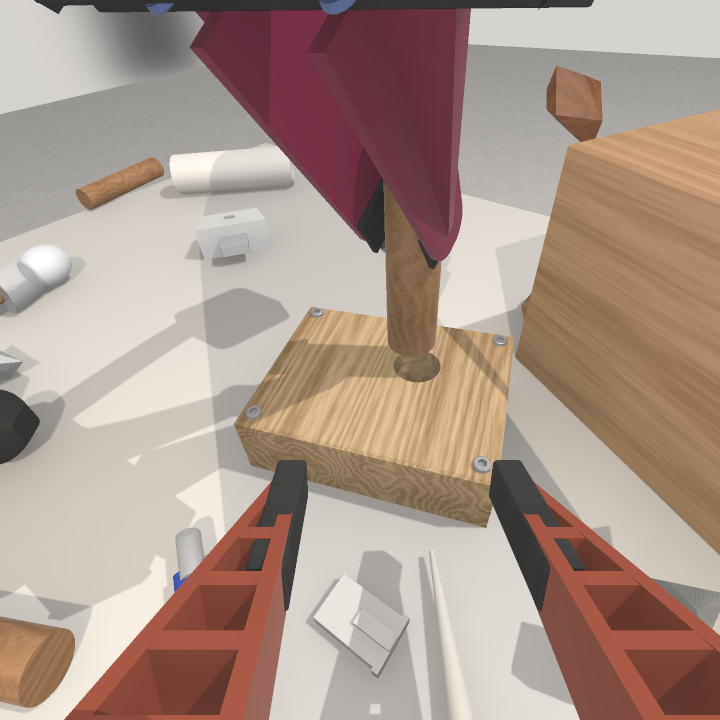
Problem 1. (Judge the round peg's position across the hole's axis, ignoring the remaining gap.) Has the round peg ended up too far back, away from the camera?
Yes
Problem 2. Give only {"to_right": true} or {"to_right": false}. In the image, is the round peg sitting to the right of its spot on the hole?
{"to_right": false}
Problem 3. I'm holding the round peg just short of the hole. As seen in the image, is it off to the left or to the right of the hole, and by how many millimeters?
To the left, 2.3 mm
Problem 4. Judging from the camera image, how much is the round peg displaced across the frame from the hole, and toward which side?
2.3 mm toward the left
